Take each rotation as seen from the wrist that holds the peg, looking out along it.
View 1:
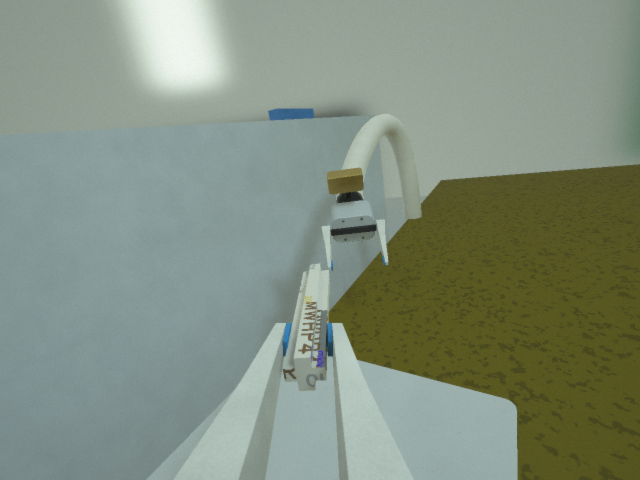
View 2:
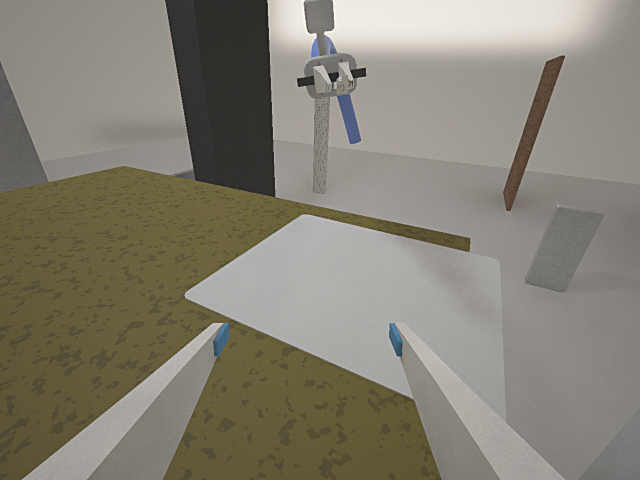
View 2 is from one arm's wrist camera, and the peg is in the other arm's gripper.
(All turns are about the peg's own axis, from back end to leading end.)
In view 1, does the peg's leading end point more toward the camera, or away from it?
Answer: away
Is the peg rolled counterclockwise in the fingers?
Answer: yes
